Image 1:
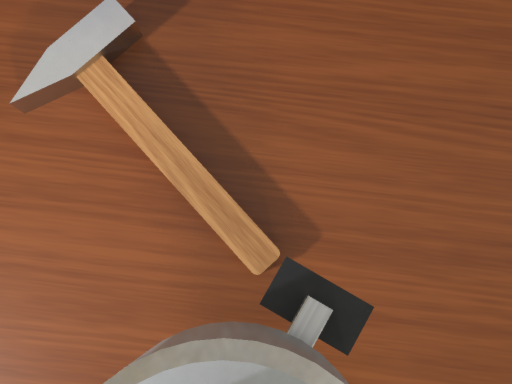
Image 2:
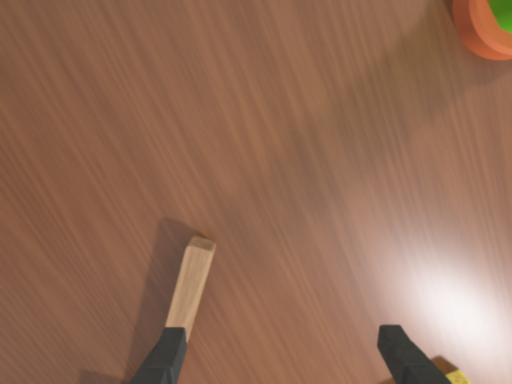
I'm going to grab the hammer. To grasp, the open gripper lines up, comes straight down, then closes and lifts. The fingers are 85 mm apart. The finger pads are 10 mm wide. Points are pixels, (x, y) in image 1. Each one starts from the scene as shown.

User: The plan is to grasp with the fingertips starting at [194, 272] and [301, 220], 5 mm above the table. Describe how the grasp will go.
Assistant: It swings in the fingers, since they grip too far from its center of mass.

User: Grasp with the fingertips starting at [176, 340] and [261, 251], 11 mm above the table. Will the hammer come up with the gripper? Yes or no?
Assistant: No

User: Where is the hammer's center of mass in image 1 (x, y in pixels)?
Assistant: [93, 64]
